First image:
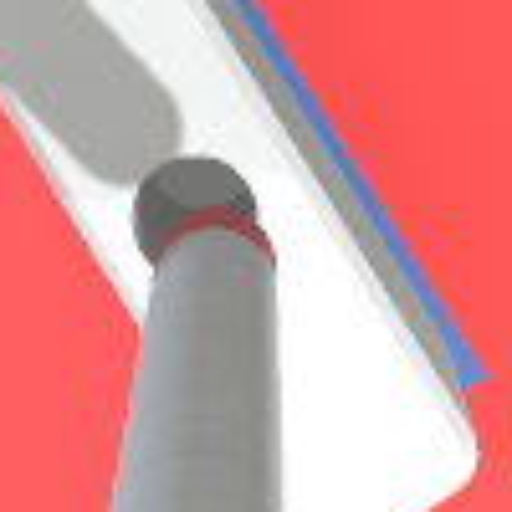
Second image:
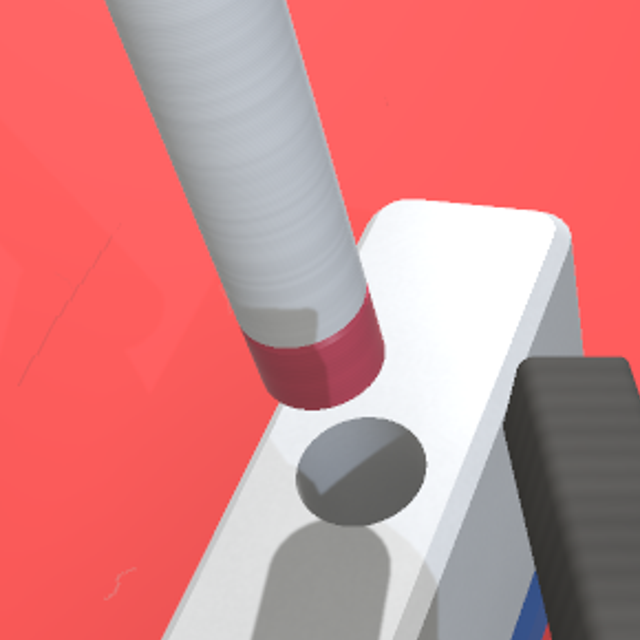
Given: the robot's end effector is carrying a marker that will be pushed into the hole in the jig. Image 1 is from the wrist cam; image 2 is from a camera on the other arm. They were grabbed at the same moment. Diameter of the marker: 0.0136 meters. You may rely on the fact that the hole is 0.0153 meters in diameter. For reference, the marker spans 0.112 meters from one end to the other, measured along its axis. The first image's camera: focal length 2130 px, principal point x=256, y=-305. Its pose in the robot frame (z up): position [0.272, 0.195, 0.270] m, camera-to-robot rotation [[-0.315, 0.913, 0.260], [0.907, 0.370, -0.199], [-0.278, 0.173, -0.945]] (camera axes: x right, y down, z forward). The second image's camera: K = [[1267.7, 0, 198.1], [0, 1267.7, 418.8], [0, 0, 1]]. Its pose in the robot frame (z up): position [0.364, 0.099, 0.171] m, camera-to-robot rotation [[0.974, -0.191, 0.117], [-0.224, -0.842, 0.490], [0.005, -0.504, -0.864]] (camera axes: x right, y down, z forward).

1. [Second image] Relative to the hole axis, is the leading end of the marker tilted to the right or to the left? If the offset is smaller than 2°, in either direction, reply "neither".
neither
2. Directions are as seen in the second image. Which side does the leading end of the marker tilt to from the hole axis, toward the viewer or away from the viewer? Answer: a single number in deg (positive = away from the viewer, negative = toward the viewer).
0
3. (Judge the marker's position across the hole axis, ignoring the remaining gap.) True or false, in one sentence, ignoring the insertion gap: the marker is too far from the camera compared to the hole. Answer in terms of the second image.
True, it is too far from the camera.
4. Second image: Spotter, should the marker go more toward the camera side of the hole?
Yes
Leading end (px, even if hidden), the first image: x=216, y=263
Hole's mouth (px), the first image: x=195, y=218
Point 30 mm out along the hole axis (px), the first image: x=186, y=288
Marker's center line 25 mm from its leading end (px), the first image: x=211, y=330
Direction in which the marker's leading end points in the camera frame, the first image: [0.00, 0.00, 1.00]
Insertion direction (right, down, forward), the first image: [0.00, 0.00, 1.00]
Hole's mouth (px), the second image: x=360, y=470
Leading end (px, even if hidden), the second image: x=324, y=365
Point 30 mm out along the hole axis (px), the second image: x=299, y=296
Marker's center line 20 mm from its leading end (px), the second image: x=278, y=234
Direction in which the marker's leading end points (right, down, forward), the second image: [0.29, 0.59, 0.75]
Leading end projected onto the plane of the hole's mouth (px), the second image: x=353, y=450
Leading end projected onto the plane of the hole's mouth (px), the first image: x=218, y=228
